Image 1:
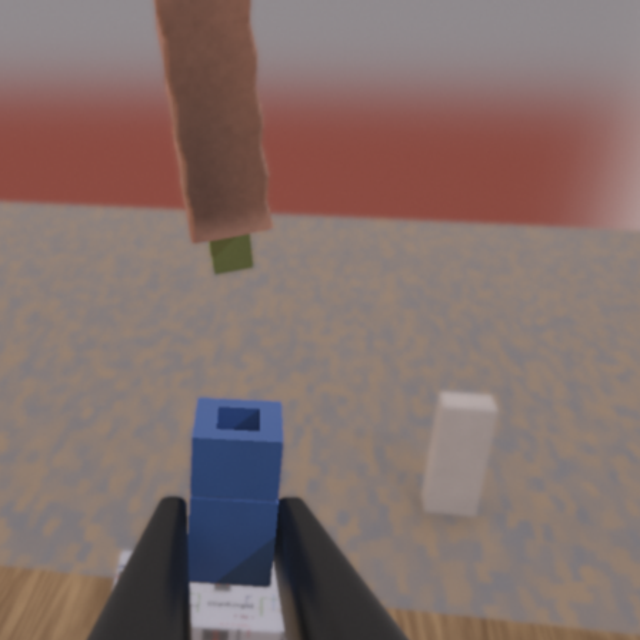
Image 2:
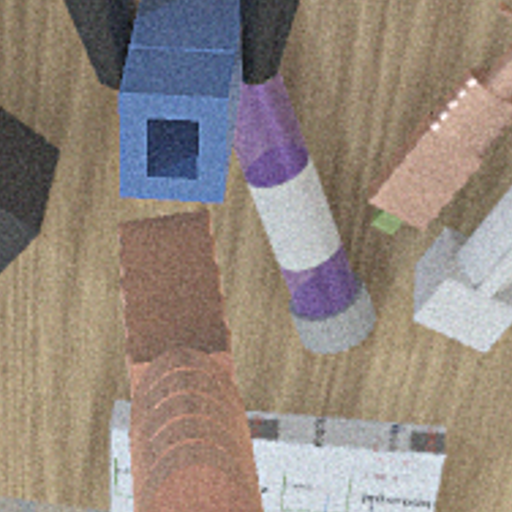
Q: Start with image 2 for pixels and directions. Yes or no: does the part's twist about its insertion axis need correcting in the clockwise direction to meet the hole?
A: Yes

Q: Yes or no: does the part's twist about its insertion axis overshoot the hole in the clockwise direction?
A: No

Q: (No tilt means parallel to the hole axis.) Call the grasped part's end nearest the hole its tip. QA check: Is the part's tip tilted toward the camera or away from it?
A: The tip is tilted 15° away from the camera.

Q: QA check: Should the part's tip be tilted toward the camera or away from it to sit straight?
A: The tip should be tilted 15° toward the camera.

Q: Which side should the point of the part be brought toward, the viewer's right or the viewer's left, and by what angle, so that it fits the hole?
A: The viewer's right, 7°

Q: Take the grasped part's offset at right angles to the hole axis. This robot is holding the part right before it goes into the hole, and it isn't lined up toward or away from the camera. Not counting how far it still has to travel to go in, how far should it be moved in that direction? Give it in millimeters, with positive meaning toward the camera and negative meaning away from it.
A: -1.1 mm

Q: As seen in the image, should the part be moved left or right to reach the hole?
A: Left
